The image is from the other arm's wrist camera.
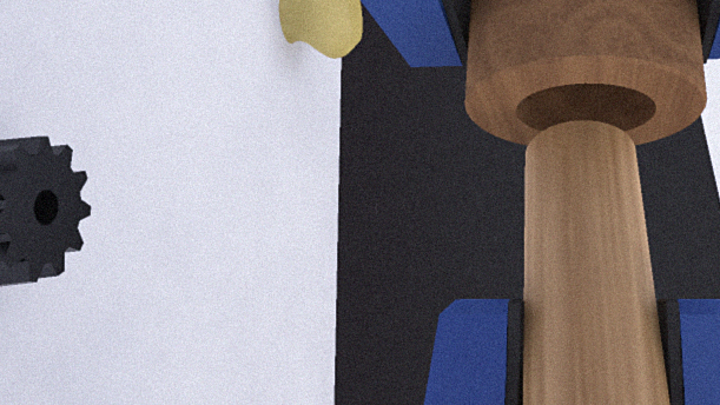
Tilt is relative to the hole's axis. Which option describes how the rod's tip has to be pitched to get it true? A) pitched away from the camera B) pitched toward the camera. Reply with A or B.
B
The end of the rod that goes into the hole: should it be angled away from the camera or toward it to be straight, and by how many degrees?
Toward the camera, 18°
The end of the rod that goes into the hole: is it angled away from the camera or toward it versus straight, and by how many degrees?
Away from the camera, 18°
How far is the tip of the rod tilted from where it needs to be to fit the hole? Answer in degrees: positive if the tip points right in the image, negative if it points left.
-2°
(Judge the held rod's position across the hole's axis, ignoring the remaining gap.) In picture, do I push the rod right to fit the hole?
Yes
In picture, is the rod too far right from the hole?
No
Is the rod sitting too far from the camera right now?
Yes
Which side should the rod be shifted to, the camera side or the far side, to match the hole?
The camera side, 5.7 mm.
